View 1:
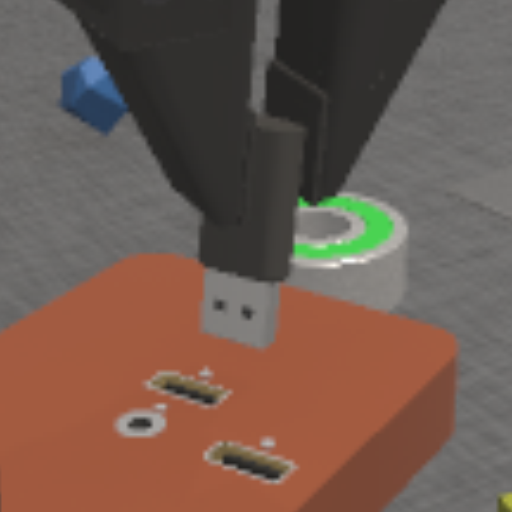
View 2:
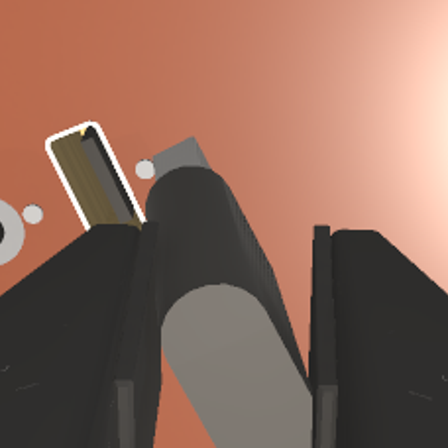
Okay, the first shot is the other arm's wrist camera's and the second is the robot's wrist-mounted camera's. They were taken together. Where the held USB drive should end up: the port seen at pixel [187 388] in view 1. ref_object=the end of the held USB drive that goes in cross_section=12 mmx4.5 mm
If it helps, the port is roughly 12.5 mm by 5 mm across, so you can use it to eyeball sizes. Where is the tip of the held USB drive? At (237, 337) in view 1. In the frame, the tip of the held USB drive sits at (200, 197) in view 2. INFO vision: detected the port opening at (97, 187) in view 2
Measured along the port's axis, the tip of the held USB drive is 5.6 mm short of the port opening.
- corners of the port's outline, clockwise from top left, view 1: (146, 385), (164, 371), (228, 392), (210, 406)
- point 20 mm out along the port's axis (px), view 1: (184, 278)
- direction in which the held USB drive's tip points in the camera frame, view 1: [-0.10, 0.95, 0.29]
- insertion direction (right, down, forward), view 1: [-0.01, 0.92, 0.39]
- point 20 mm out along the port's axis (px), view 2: (67, 276)
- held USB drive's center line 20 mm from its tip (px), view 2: (220, 283)
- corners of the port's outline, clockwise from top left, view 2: (47, 142), (93, 124), (146, 231), (101, 249)
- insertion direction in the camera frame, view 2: [0.01, -0.29, 0.96]
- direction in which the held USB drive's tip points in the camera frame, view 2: [-0.13, -0.25, 0.96]
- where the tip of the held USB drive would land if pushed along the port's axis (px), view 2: (203, 175)
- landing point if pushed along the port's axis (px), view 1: (237, 366)

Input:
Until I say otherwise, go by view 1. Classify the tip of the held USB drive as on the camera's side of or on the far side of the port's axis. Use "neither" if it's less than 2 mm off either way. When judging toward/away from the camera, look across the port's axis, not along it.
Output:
far side

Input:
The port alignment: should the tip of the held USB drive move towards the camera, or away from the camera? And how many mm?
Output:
6.8 mm towards

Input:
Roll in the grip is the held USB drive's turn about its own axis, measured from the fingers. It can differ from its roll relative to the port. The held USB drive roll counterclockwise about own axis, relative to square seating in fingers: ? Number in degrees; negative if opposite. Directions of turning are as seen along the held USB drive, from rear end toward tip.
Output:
27

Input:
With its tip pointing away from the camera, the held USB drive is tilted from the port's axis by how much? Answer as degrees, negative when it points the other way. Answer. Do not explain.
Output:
-6

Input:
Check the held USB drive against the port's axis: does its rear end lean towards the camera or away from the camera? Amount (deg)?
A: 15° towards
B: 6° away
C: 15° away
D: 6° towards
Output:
B

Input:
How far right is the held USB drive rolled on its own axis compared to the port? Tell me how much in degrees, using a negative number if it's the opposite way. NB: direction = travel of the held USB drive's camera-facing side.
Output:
3

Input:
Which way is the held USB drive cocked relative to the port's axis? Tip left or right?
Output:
left

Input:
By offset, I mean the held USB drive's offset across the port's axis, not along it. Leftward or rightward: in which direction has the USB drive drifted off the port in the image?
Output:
Rightward

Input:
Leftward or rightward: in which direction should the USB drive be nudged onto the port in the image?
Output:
Leftward

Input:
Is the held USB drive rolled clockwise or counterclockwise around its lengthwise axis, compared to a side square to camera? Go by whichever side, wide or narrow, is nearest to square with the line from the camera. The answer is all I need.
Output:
clockwise

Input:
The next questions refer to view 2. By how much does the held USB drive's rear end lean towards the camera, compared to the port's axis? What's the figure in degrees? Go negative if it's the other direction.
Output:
4

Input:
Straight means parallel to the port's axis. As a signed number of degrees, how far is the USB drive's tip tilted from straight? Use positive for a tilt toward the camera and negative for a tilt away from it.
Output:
-4°
